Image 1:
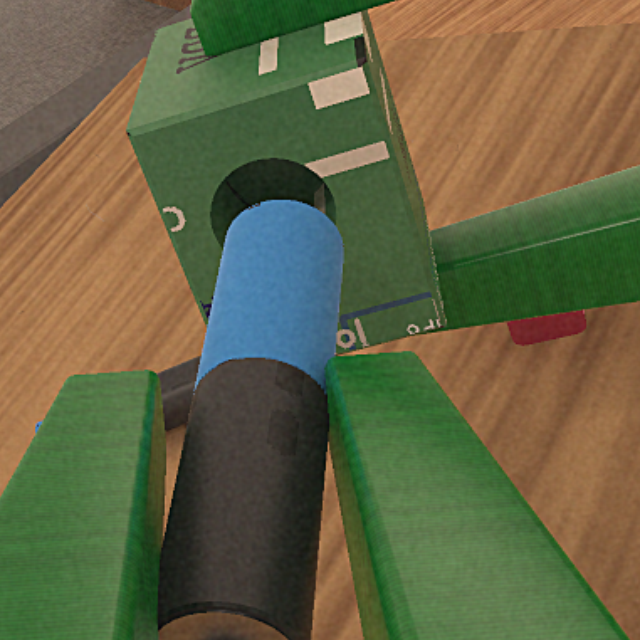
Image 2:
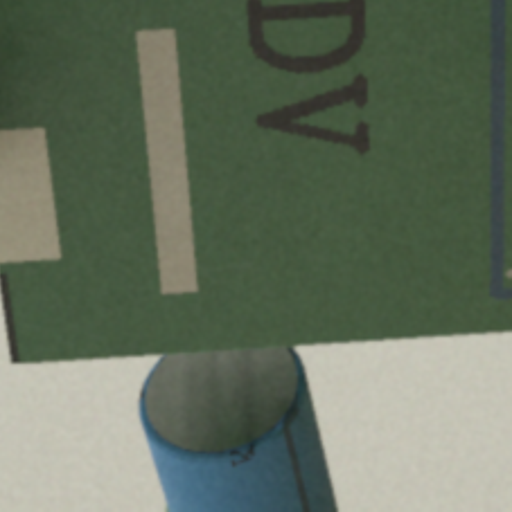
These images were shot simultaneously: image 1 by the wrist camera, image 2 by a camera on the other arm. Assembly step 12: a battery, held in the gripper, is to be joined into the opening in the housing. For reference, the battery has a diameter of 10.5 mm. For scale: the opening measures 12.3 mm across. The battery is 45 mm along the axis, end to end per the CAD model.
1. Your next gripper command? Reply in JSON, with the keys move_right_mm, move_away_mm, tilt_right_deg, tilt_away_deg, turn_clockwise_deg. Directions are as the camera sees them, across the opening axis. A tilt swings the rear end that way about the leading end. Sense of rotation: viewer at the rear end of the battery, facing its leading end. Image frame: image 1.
{"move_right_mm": -1.1, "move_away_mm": 2.9, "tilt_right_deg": 4, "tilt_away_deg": -9, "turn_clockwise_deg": 0}

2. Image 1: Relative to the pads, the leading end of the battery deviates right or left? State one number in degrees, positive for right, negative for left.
8.9
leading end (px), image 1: [284, 246]
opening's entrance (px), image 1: [273, 216]
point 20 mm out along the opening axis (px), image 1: [269, 320]
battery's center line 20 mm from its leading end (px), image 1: [262, 399]
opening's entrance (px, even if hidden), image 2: [248, 205]
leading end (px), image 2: [221, 387]
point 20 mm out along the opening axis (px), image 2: [266, 457]
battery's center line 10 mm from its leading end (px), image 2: [249, 490]
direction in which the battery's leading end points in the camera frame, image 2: [-0.15, -0.84, -0.53]
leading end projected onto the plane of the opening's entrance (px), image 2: [208, 229]
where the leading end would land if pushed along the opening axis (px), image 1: [286, 189]

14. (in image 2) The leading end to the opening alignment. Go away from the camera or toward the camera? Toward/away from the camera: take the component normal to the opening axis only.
away

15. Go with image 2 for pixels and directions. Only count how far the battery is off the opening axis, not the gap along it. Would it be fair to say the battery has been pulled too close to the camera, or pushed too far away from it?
pulled
